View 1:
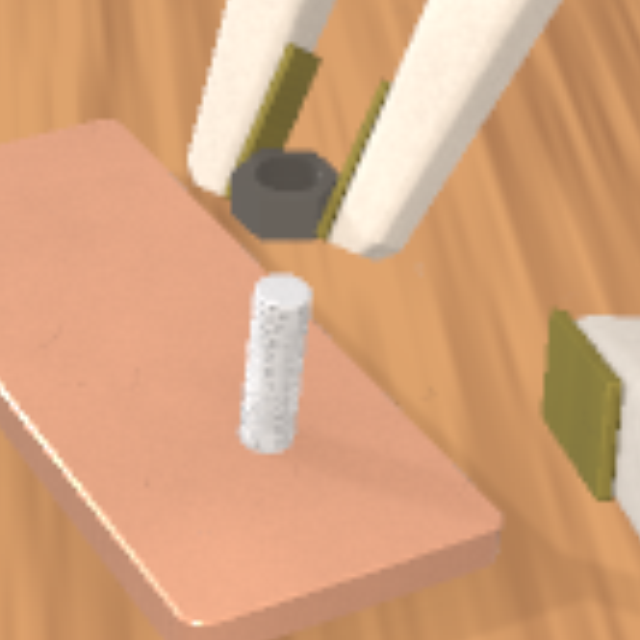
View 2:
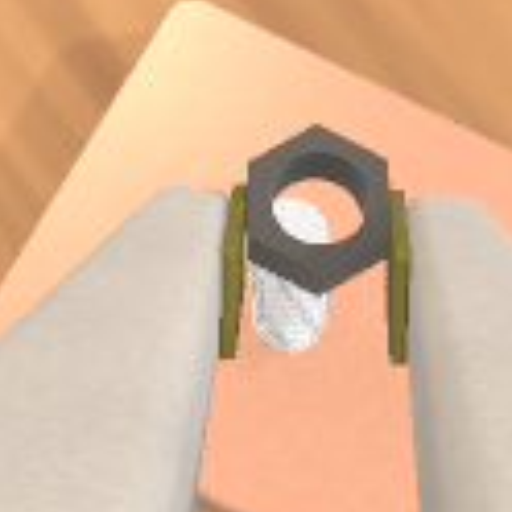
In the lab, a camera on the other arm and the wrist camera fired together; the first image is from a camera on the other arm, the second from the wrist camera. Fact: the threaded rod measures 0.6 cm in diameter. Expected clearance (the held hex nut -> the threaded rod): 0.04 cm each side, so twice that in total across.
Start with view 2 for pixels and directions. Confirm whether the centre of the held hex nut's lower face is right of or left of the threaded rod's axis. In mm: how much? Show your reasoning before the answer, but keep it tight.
Leading end at [315, 224], threaded rod at [289, 233]
Gap along the axis ≈ 7.2 mm
Pushed straight on, it lands at [314, 259]
Its miss has a component of 25.6 px right
Scale that way ≈ 13.66 px/mm
Offset = 25.6 / 13.66 = 1.9 mm
=> right, 1.9 mm
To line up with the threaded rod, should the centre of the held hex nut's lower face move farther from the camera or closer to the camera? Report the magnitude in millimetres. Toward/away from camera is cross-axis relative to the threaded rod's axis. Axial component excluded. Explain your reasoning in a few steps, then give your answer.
View 2: leading end at [315, 224], threaded rod at [289, 233]
View 1: leading end at [284, 216], threaded rod at [283, 289]
Let g be the gap along the axis, d the offset away from view 2's camera, and s the offset to the right in view 2
s ≈ 1.9 mm
In view 2 it looks 0.7 mm out along the axis: 0.35 g + 0.94 d - 0.01 s = 0.7
In view 1 it looks 7.4 mm out along the axis: 0.81 g - 0.52 d + 0.27 s = 7.4
Solving: g = 7.3 mm, d = -1.9 mm
=> farther, 1.9 mm
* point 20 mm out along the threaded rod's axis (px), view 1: [303, 125]
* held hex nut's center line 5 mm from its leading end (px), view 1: [287, 174]
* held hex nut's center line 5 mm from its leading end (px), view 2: [319, 198]
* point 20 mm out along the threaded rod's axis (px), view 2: [289, 127]
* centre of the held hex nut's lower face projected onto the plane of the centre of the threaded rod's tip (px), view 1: [277, 274]
